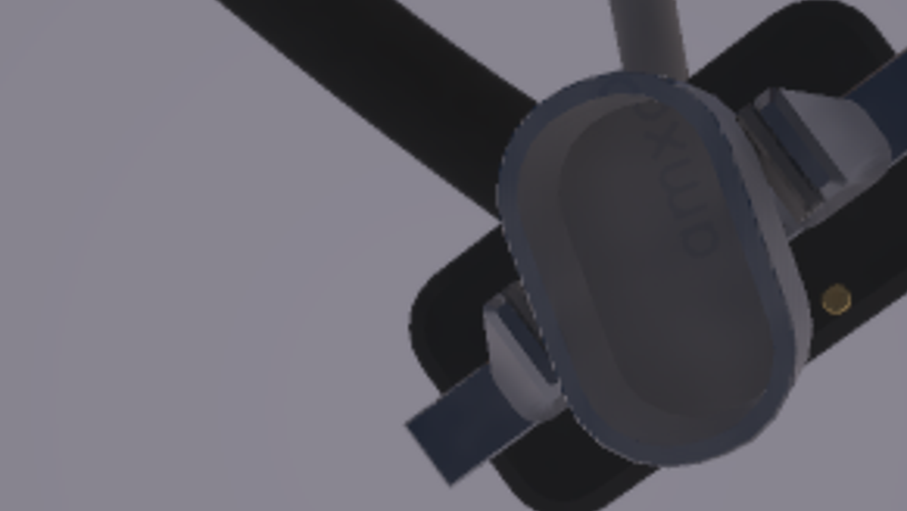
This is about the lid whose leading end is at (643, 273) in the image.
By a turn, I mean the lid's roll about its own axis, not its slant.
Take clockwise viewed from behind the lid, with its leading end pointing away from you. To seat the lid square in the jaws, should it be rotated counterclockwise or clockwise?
clockwise
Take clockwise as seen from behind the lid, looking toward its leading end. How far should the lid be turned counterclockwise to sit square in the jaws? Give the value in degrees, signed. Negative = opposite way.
-16.8
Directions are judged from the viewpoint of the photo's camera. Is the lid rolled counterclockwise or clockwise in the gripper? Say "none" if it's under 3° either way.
clockwise
